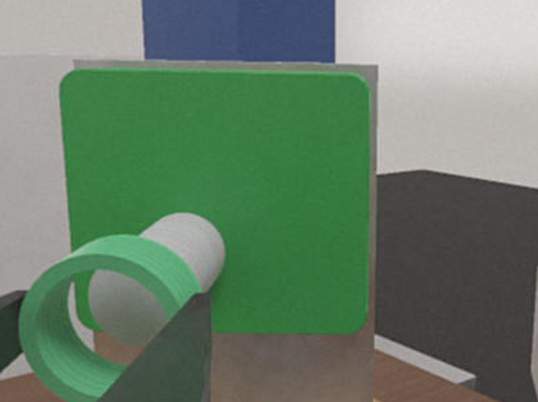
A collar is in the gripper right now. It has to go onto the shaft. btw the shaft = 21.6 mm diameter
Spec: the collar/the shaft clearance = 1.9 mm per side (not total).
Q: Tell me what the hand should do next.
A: It's lined up and straight, so push it straight on.
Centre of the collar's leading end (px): (129, 308)
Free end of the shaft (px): (138, 299)
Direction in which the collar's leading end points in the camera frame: [0.00, -0.23, 0.97]
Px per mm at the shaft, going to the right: 4.7
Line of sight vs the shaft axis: 24 degrees
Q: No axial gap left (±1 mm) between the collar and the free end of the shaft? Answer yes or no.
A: No
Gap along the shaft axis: 6.9 mm
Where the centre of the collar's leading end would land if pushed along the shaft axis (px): (139, 298)
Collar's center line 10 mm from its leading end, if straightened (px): (114, 324)
